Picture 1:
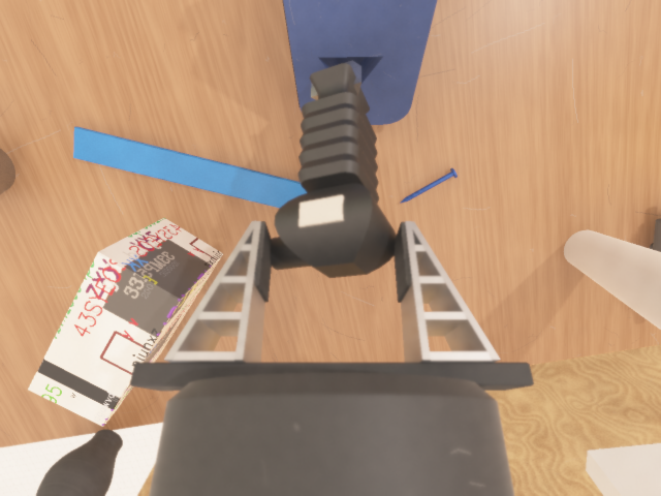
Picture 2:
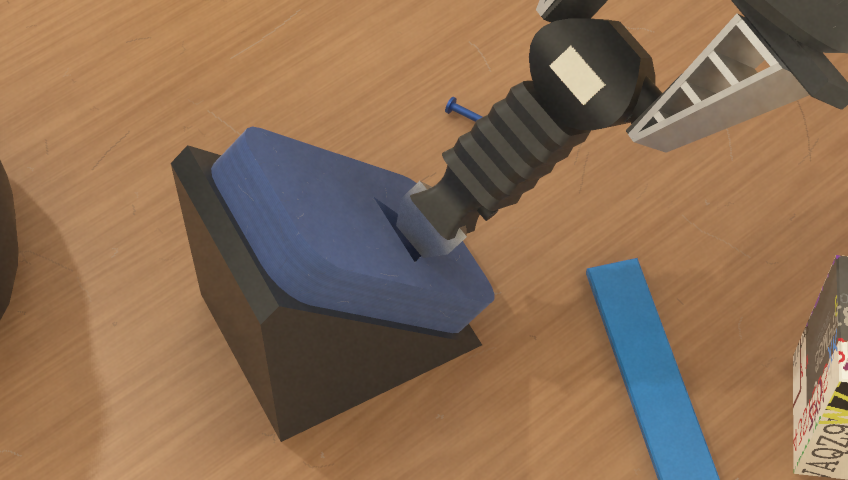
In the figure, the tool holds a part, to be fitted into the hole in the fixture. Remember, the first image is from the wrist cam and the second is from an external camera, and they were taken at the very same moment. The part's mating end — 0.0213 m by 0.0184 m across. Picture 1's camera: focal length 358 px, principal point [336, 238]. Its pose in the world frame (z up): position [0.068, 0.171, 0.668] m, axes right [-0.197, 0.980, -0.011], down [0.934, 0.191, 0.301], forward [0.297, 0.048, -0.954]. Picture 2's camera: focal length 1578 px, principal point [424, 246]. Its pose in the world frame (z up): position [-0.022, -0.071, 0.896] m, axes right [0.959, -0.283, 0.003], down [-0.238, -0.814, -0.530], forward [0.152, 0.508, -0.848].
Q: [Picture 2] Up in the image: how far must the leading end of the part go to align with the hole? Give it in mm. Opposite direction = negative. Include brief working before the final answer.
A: Tip at [414, 240], hole at [408, 233]
Gap along the axis ≈ 0.8 mm
Pushed straight in, it lands at [412, 242]
Its miss has a component of 9.1 px down in the image
Scale that way ≈ 3.39 px/mm
Offset = 9.1 / 3.39 = 2.7 mm
=> +2.7

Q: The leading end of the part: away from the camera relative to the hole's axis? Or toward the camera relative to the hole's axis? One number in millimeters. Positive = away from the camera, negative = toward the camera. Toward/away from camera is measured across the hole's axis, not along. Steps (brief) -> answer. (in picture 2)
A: Picture 2: tip at [414, 240], hole at [408, 233]
Picture 1: tip at [341, 71], hole at [350, 72]
Let g be the gap along the axis, d the offset away from picture 2's camera, and s the offset downward in picture 2
s ≈ 2.7 mm
In picture 2 it looks -0.3 mm out along the axis: 0.94 g + 0.35 d = -0.3
In picture 1 it looks -3.8 mm across the axis (right is positive): 0.47 d - 0.88 s = -3.8
Solving: g = 0.8 mm, d = -3.0 mm
=> -3.0

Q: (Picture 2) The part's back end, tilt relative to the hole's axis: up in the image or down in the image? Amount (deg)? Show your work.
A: Tip at [414, 240]
50 mm back along its center line: [535, 127]
If it were straight, that would be at [533, 125]
The difference has a component of 2.7 px down in the image
At about 3.53 px/mm, that's 2.7 / 3.53 = 0.8 mm
Its back end leans asin(0.8 / 50) = 1° that way, so its tip points up in the image
=> Down, 1 deg

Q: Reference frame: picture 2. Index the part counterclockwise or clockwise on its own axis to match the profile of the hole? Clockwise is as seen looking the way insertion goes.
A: Clockwise
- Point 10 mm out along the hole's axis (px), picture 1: [350, 90]
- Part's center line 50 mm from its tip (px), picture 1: [340, 175]
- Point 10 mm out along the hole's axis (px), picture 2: [431, 211]
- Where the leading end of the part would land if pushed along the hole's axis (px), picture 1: [341, 70]

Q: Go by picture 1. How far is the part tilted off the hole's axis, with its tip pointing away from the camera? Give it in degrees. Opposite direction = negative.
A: -1
